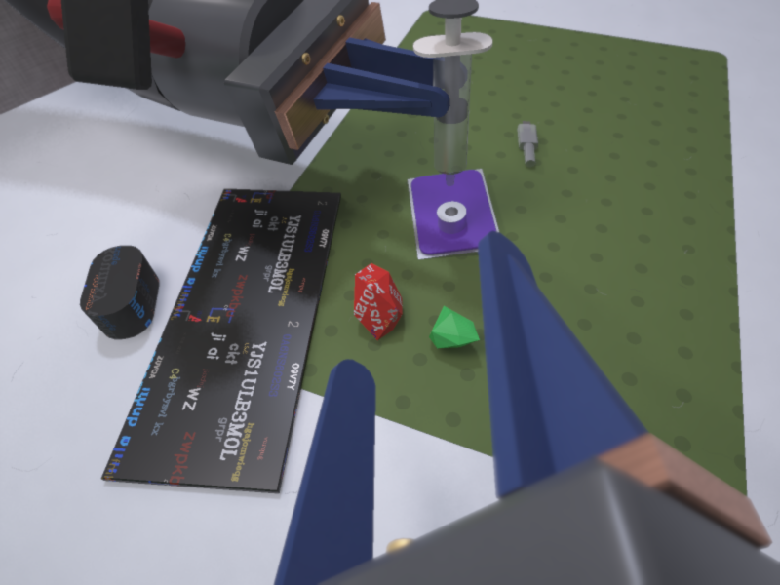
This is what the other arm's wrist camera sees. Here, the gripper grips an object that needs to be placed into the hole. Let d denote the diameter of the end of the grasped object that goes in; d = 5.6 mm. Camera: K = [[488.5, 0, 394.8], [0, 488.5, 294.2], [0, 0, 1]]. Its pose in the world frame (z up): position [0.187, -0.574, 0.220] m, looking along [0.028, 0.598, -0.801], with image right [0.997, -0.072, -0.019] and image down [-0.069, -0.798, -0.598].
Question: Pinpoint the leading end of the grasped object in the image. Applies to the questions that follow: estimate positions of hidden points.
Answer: (450, 183)

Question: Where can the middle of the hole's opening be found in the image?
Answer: (451, 211)

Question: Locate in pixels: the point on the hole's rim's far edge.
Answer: (451, 206)

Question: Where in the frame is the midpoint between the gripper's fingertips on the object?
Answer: (457, 90)

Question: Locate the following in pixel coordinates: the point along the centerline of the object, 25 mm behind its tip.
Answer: (450, 143)

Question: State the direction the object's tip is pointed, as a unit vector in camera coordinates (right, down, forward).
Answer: [0.07, 0.66, 0.75]

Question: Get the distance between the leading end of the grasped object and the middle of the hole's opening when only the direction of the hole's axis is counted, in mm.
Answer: 25

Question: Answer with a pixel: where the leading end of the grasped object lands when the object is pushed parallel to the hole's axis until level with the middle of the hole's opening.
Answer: (451, 216)

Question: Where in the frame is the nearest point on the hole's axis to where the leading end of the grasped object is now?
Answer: (450, 179)

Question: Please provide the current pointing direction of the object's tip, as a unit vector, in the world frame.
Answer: [0.04, -0.09, -1.00]

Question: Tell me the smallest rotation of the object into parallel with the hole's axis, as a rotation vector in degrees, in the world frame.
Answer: [5, -4, 1]

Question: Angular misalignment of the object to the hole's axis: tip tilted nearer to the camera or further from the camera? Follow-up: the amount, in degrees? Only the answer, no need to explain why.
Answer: 5.4° nearer

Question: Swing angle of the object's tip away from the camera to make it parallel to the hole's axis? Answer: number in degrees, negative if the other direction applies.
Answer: 5.4

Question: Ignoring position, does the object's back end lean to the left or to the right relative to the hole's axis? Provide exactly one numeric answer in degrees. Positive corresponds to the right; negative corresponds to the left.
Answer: 3.0

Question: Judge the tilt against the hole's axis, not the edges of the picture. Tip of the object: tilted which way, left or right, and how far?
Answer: 3.0° to the left

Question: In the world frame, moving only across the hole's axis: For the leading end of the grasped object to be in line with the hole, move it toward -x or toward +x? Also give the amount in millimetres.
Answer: 1 mm +x

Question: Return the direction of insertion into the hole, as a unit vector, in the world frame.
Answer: [0.10, 0.00, -0.99]

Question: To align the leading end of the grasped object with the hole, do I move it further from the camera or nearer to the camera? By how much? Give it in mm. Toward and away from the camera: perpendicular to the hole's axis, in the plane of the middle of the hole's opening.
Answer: 4 mm further

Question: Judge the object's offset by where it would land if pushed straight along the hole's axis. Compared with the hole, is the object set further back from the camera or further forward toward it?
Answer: Further forward
